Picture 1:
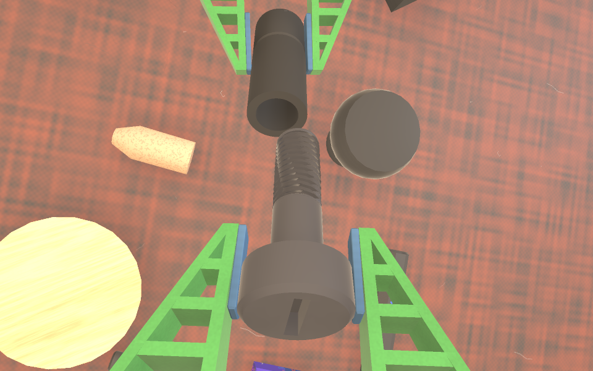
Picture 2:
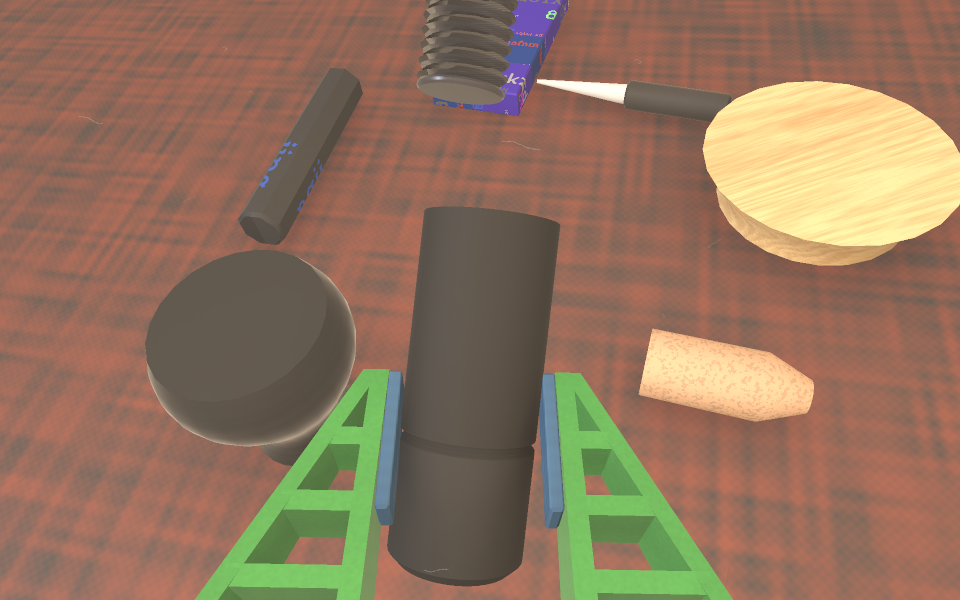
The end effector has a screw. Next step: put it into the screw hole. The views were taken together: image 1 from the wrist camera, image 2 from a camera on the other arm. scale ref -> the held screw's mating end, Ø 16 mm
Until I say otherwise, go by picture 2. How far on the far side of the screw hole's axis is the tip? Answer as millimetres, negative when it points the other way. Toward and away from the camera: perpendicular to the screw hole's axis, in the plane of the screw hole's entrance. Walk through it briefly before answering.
Picture 2: tip at (460, 94), screw hole at (492, 218)
Picture 1: tip at (297, 143), screw hole at (277, 115)
Let g be the gap along the axis, d the offset away from picture 2's camera, and s the offset to the right in picture 2
s ≈ -8.1 mm
In picture 2 it looks 20.7 mm out along the axis: 0.99 g - 0.13 d = 20.7
In picture 1 it looks 10.0 mm out along the axis: 0.67 g + 0.74 d + 0.01 s = 10.0
Solving: g = 20.3 mm, d = -4.7 mm
So: -4.7
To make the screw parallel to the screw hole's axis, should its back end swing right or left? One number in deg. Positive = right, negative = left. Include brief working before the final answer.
Tip at (460, 94)
10 mm back along its center line: (467, 35)
If it were straight, that would be at (466, 36)
The difference has a component of 1.0 px right
At about 5.79 px/mm, that's 1.0 / 5.79 = 0.2 mm
Its back end leans asin(0.2 / 10) = 1° that way, so its tip points left
So: -1
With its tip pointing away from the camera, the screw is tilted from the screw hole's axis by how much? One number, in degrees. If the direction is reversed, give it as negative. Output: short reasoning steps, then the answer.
Tip at (460, 94)
10 mm back along its center line: (467, 35)
If it were straight, that would be at (466, 36)
The difference has a component of 2.2 px toward the camera
At about 2.36 px/mm, that's 2.2 / 2.36 = 0.9 mm
Its back end leans asin(0.9 / 10) = 5° that way, so its tip points away from the camera
So: 5
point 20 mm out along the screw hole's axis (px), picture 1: (275, 151)
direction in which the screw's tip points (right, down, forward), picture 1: [0.01, -0.74, 0.68]
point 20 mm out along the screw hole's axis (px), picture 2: (504, 109)
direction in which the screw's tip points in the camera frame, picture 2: [-0.13, 0.99, 0.10]
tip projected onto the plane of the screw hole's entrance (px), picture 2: (447, 210)
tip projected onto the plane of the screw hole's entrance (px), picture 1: (297, 107)
